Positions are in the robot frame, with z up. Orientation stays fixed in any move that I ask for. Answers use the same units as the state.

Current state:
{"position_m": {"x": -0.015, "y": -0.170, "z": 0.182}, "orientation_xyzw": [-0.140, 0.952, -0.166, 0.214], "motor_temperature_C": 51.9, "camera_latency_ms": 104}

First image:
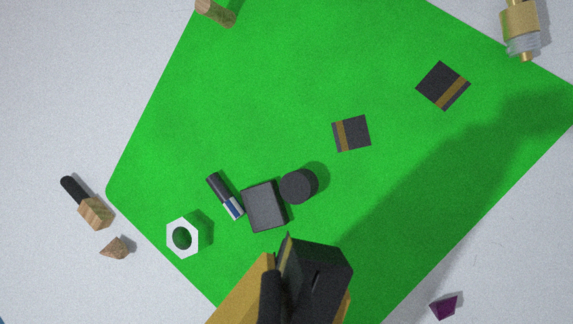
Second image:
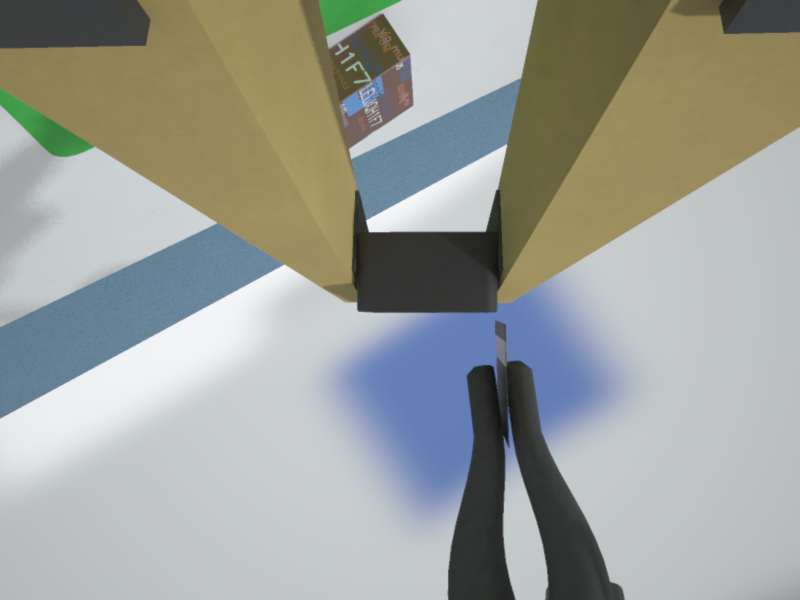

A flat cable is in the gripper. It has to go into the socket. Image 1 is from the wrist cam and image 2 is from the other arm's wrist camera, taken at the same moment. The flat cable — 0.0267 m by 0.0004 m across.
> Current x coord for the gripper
-0.015 m
